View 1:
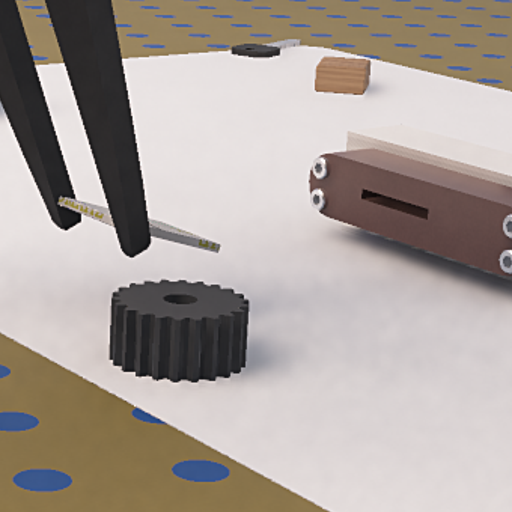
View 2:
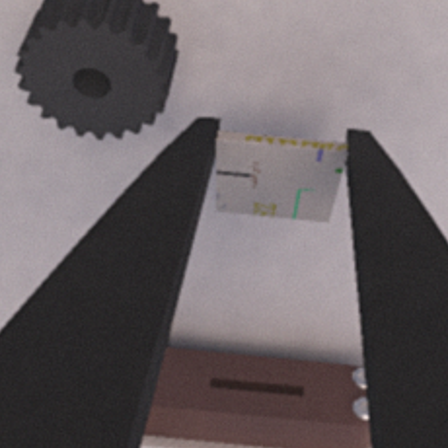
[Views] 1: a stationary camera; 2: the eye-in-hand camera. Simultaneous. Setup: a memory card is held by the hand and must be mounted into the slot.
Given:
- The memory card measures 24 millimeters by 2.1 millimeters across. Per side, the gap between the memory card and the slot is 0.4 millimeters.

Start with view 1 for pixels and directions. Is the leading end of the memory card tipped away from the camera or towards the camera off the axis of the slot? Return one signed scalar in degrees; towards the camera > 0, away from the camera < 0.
-5

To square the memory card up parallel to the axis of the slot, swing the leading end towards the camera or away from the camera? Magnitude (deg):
Towards, 5°

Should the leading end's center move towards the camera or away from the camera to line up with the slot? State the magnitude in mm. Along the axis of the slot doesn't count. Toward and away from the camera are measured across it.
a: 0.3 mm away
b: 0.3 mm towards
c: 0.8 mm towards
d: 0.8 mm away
c

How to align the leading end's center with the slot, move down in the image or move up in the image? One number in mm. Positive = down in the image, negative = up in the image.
-0.5

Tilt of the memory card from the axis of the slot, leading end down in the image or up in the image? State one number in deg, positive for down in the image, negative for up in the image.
17
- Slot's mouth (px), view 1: (394, 203)
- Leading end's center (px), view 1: (189, 237)
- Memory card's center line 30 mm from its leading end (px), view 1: (93, 212)
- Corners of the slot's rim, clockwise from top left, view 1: (362, 188), (428, 209), (427, 219), (361, 199)
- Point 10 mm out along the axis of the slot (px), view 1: (366, 208)
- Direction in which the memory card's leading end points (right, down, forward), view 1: [0.78, 0.19, 0.60]
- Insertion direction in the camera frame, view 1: [0.82, -0.12, 0.56]
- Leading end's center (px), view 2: (273, 212)
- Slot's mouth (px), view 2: (257, 387)
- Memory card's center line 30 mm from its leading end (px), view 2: (281, 146)
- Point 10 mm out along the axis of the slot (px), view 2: (258, 365)
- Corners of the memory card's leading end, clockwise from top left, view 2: (217, 202), (329, 214), (328, 223), (216, 211)
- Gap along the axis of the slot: 67.3 mm
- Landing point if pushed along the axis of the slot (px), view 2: (259, 384)
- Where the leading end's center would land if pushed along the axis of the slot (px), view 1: (392, 206)
